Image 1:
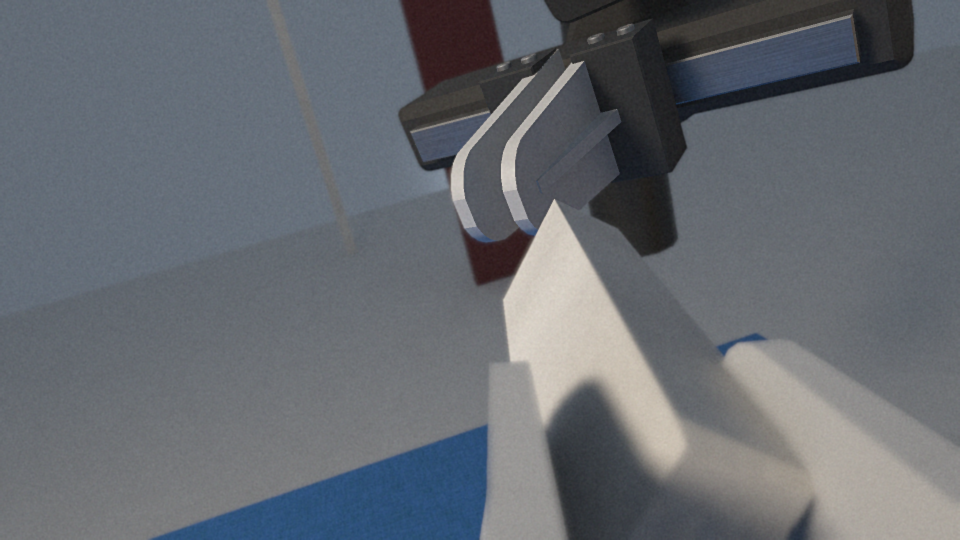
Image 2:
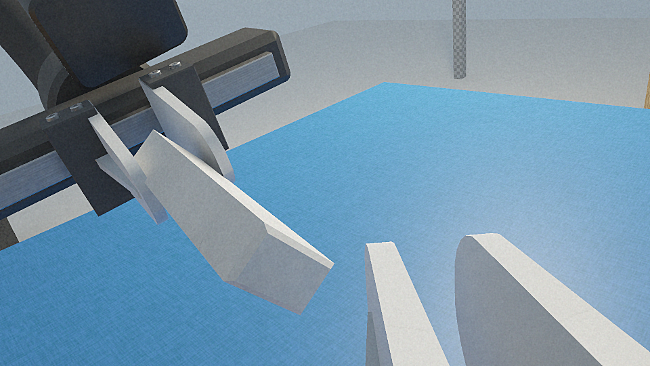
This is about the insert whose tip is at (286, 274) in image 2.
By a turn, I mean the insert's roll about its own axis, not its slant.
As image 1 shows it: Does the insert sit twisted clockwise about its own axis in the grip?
yes
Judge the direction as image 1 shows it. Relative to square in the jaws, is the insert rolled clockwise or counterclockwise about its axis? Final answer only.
clockwise
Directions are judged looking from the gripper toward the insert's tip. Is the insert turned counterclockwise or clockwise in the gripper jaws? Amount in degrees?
30° clockwise
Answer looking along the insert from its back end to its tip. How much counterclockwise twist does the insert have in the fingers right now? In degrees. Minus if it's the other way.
-30
